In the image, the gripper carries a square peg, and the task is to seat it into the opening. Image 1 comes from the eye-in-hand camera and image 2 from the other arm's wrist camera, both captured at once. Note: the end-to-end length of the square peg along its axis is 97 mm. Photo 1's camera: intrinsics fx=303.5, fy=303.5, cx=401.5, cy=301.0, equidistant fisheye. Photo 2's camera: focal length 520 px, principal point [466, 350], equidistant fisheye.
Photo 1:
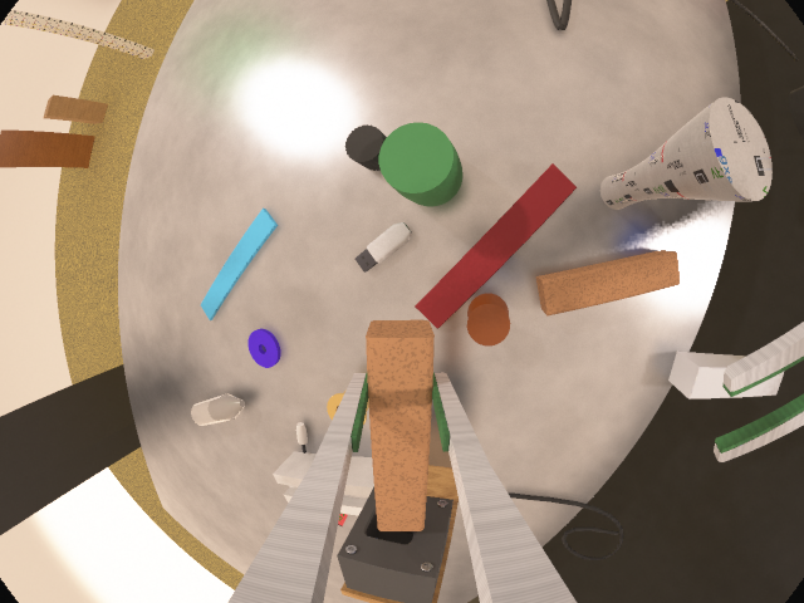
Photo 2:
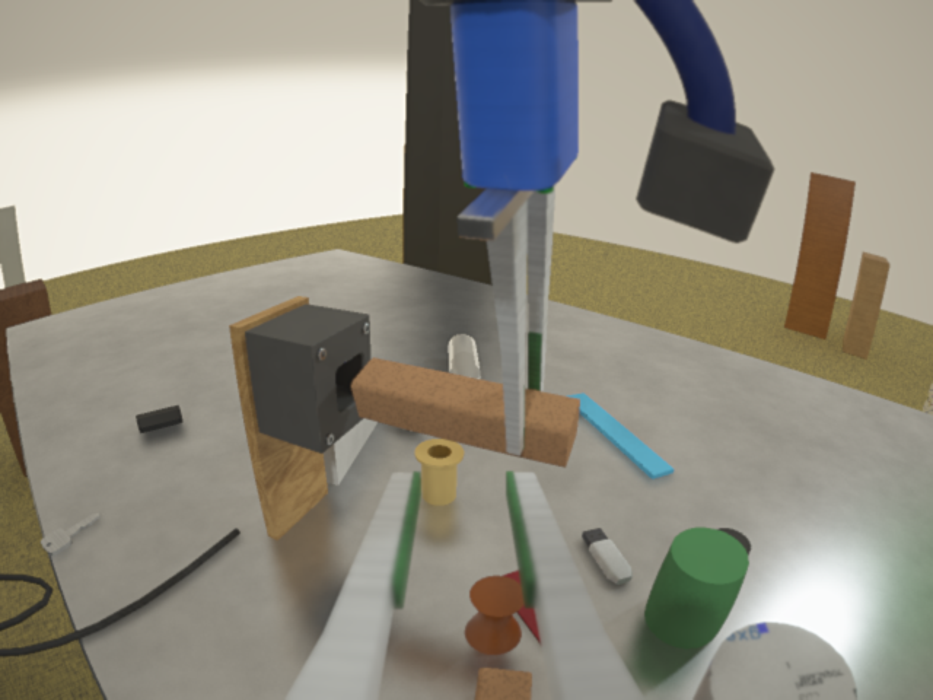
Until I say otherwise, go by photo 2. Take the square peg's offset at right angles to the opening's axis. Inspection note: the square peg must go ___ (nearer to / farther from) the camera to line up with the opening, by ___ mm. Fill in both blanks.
Farther from, 5.6 mm
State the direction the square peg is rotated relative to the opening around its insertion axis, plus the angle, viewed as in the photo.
counterclockwise, 15.5°
